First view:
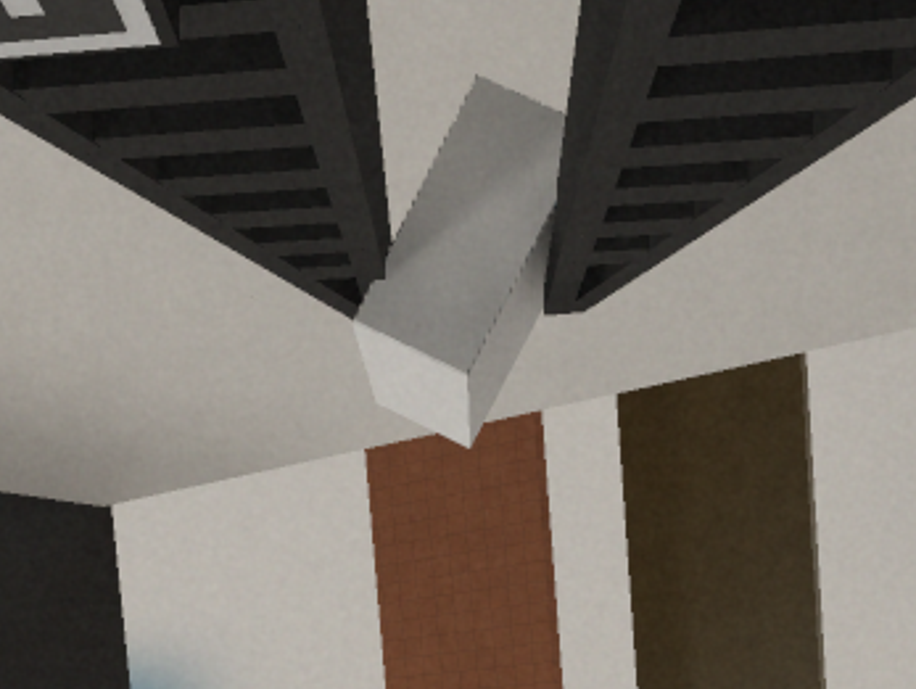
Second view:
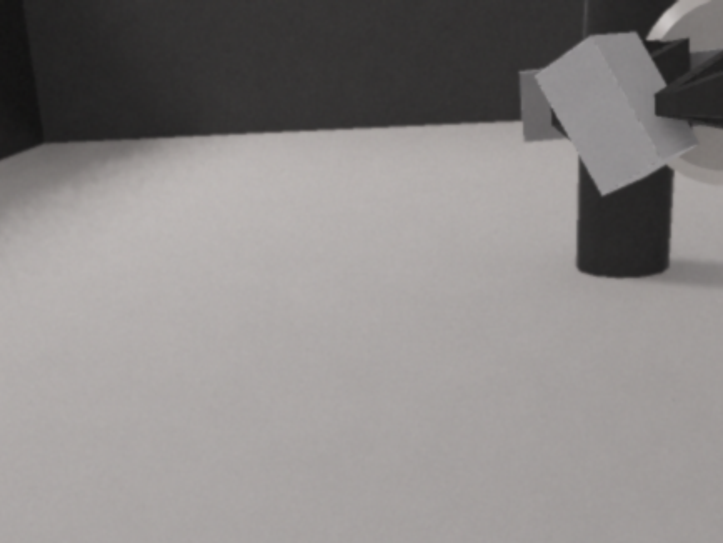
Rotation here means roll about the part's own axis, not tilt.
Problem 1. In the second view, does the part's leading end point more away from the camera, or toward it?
Toward
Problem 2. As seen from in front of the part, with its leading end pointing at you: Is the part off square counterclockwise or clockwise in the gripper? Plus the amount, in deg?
27.3° counterclockwise
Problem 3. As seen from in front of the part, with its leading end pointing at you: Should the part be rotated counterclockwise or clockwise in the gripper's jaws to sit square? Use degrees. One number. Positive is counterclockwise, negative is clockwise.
-27.3
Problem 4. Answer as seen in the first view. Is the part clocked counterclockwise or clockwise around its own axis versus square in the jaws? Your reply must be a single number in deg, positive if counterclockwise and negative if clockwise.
-27.3
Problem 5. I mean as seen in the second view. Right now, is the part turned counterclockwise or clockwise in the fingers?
Counterclockwise
